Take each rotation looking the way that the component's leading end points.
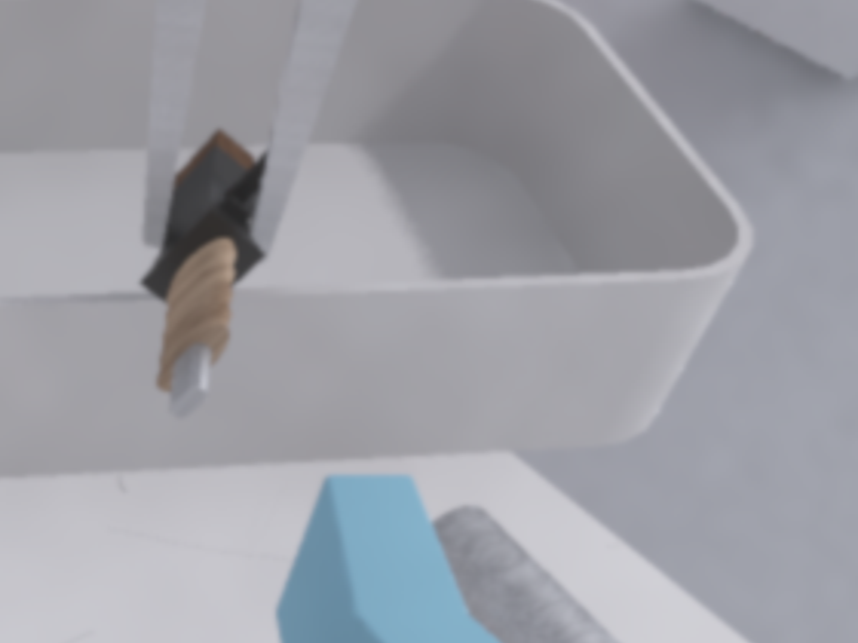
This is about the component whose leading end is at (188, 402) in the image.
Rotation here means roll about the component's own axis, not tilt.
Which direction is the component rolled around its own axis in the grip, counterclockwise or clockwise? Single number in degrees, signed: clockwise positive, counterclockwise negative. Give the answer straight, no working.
-31.5
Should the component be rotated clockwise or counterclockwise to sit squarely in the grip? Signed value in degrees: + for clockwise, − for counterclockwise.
31.5
